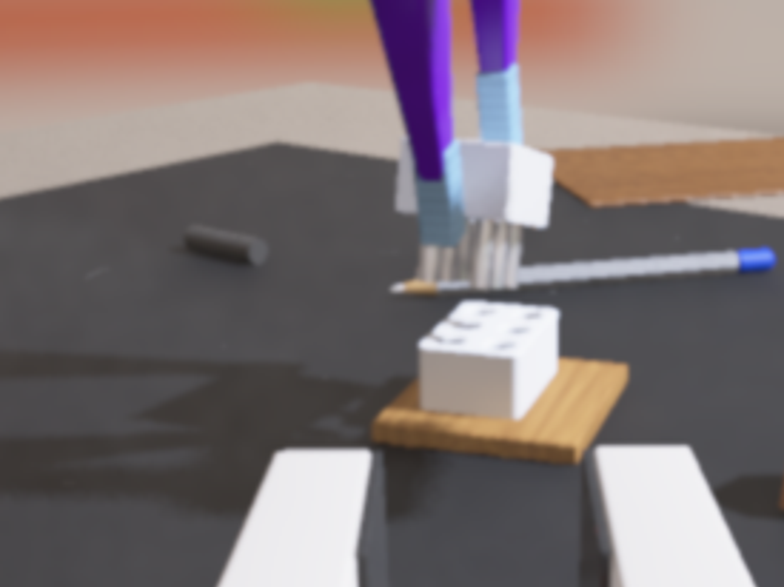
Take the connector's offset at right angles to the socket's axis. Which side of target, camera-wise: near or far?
Near.

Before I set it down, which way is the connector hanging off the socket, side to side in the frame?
Left

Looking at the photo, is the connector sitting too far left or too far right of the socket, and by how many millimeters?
Too far left, 5.0 mm

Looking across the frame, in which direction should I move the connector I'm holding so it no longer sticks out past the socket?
To the right.

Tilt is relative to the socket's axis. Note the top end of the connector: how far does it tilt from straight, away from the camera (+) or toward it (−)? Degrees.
13.8°

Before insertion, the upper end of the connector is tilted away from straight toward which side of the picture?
Right

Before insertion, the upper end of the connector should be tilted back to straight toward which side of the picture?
Left

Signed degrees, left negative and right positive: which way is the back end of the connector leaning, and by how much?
+5.3°
